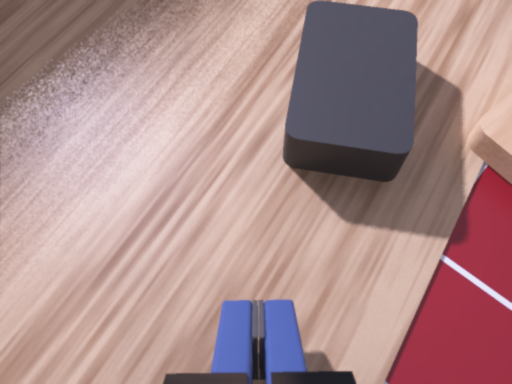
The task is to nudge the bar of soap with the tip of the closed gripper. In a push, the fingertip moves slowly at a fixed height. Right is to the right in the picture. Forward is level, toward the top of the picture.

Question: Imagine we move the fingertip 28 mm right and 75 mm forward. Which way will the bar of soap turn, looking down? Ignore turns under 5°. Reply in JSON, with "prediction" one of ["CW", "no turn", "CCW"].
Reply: {"prediction": "no turn"}

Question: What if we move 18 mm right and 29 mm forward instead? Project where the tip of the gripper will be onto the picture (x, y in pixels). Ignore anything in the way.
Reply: (303, 243)
